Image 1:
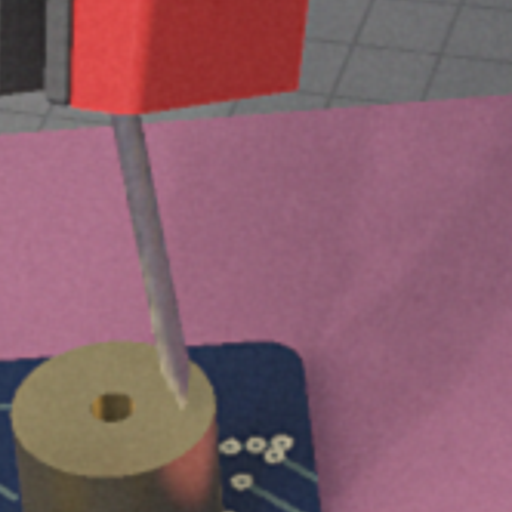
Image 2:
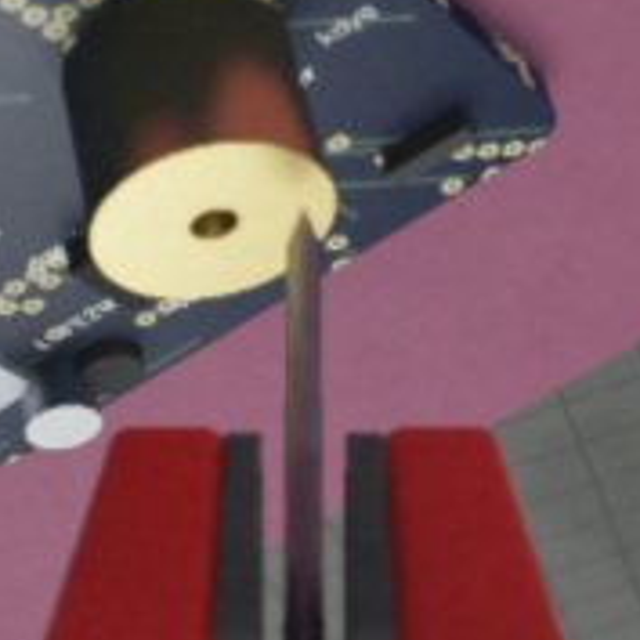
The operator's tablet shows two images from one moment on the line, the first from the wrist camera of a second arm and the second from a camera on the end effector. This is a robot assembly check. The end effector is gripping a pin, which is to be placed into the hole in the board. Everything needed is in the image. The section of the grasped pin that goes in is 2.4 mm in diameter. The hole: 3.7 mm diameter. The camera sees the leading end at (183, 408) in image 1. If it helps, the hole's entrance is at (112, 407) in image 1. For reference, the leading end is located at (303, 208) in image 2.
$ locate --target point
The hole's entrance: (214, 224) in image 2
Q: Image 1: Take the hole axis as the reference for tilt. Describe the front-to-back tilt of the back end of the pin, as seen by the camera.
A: Leaning away from the camera
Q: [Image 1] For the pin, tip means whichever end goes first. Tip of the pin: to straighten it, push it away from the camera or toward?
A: Away
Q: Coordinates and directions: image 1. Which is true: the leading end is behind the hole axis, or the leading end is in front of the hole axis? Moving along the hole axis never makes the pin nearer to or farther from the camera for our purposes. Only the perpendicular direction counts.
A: In front
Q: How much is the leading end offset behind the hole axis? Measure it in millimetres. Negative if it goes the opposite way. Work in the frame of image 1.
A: -2.3
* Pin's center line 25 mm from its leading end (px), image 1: (129, 134)
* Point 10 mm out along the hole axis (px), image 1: (103, 315)
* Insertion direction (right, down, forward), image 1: [0.09, 0.80, 0.59]
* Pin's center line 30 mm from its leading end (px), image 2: (303, 581)
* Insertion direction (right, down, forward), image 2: [-0.21, -0.76, 0.62]
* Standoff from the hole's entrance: 1.2 mm
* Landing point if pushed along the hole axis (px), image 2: (299, 194)
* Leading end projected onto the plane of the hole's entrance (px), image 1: (184, 419)
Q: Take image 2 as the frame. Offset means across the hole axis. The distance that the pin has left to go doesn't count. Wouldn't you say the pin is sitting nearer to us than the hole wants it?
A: Yes
